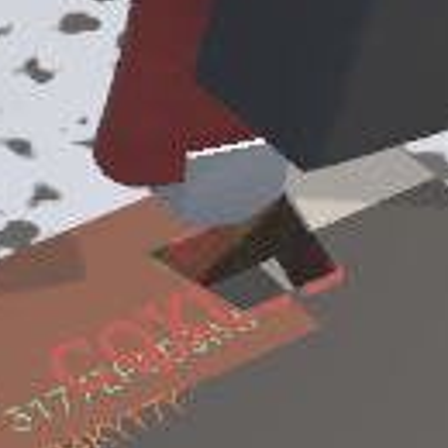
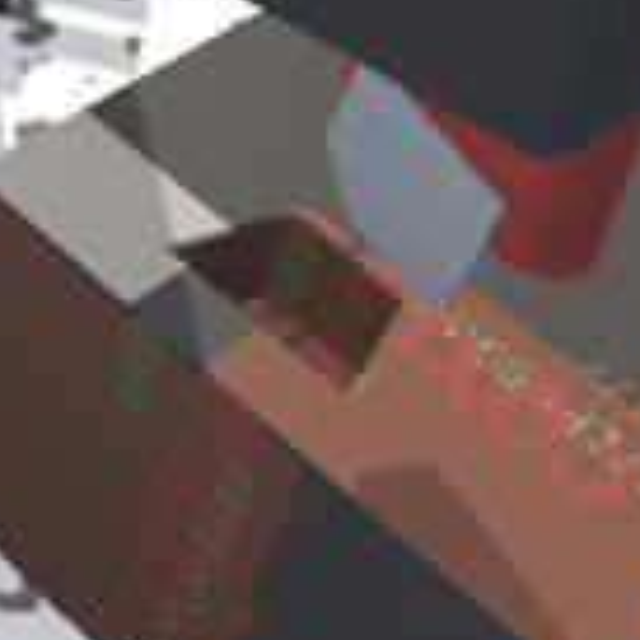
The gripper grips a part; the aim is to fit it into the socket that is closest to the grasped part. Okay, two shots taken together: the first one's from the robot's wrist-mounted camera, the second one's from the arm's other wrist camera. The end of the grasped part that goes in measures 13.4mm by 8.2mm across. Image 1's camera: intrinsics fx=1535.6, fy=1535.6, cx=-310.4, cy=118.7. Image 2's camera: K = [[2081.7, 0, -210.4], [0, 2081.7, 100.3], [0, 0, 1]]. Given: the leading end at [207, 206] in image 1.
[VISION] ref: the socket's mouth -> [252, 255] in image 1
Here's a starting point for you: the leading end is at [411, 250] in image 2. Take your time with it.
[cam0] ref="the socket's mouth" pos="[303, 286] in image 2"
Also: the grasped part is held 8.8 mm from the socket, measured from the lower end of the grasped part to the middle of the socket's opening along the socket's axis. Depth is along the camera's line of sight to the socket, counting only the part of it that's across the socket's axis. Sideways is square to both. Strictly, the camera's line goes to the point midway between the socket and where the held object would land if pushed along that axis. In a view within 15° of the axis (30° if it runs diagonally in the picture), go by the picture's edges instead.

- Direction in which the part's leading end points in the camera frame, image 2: [-0.18, 0.73, 0.66]

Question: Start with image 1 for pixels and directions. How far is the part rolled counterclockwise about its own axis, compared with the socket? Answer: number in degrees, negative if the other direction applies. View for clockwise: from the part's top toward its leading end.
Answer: -16

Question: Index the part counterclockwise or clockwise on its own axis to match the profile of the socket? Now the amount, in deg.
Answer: 16° counterclockwise
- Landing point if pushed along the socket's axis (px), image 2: [371, 343]
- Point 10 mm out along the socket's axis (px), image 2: [344, 180]
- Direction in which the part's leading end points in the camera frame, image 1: [0.13, 0.71, 0.69]
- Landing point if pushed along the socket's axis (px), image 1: [197, 278]
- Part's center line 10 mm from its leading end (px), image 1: [219, 124]
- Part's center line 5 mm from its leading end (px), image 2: [442, 194]

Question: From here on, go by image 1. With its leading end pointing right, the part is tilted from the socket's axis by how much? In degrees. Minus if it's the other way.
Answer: -1
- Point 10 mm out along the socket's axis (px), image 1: [265, 173]

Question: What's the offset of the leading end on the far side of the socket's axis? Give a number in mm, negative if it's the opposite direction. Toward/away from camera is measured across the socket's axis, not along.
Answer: -4.0

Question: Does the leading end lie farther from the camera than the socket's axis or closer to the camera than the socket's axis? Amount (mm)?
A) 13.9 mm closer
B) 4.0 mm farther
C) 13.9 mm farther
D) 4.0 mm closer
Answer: D

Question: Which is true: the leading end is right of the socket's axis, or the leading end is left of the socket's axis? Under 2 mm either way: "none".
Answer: Left

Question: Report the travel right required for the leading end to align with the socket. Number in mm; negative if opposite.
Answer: 4.3

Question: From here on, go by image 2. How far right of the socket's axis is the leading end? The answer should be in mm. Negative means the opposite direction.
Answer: 5.4

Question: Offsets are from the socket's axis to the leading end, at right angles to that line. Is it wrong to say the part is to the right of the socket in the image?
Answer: No

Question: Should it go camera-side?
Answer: No.

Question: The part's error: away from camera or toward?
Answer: Toward the camera.
